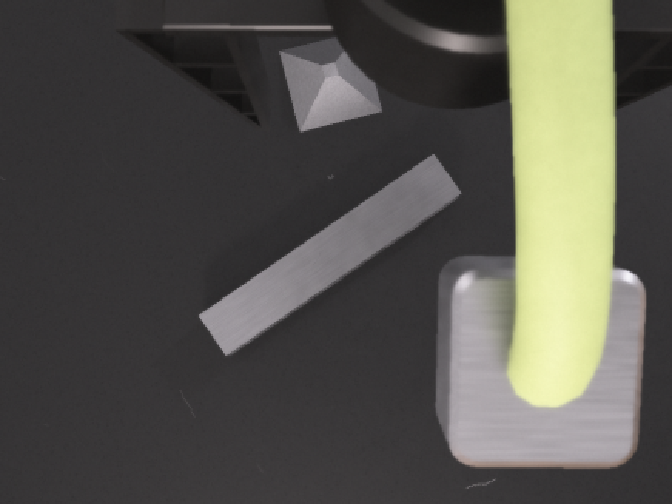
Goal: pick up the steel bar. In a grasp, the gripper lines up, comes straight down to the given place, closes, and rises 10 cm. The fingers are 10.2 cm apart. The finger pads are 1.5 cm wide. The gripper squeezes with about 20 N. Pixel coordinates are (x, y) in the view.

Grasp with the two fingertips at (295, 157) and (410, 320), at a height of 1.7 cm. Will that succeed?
Yes.
